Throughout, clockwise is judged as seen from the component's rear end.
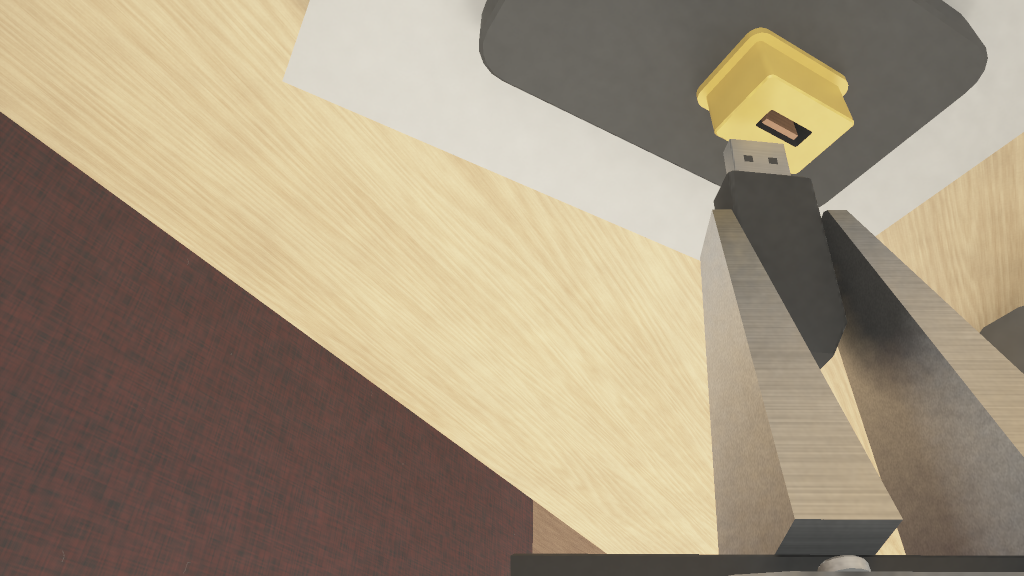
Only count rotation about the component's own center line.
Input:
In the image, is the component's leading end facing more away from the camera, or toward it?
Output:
Away
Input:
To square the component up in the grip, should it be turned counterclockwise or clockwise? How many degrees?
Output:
Counterclockwise, 4 degrees
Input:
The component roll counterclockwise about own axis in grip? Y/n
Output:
No
